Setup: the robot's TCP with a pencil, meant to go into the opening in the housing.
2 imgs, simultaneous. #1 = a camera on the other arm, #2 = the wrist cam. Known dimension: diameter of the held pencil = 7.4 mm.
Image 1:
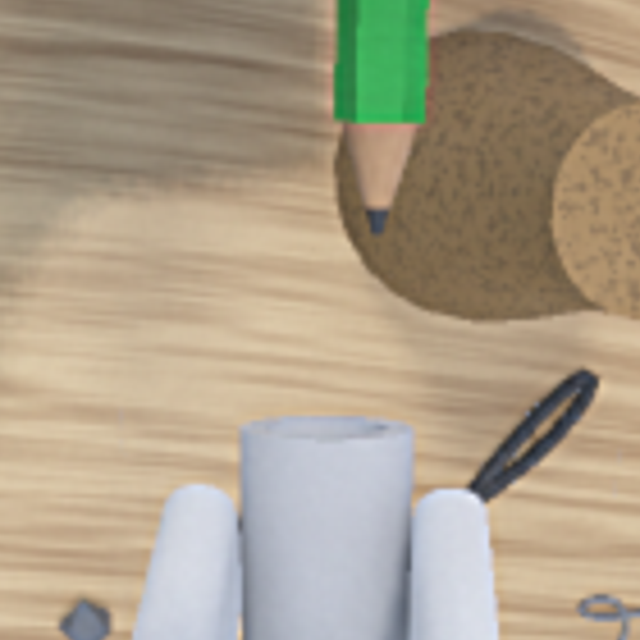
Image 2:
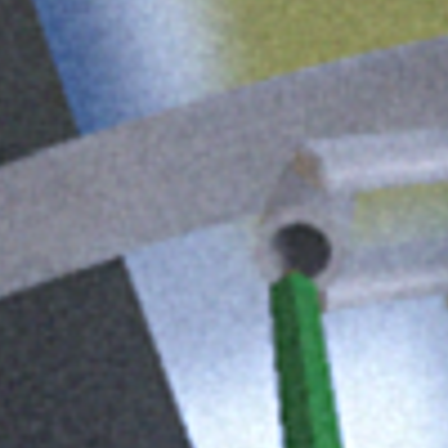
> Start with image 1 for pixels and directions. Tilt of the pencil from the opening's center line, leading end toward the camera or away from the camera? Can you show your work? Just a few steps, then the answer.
If it were straight, the pencil would be seen about 91° from end-on
It's seen about 82° from end-on
Its rear end leans 91 - 82 = 9° toward the camera, so its leading end points away from the camera
Final answer: Away
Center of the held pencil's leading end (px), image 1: (376, 235)
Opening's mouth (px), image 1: (326, 426)
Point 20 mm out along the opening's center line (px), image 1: (329, 191)
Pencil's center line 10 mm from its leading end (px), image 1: (379, 116)
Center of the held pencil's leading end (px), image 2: (289, 269)
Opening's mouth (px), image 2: (299, 252)
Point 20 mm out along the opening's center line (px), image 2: (285, 305)
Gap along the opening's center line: 16.3 mm
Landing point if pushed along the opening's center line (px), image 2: (300, 229)
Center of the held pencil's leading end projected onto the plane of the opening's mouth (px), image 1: (373, 428)

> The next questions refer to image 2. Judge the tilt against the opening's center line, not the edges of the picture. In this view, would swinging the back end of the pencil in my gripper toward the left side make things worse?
No

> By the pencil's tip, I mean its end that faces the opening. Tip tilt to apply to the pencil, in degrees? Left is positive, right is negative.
-8°
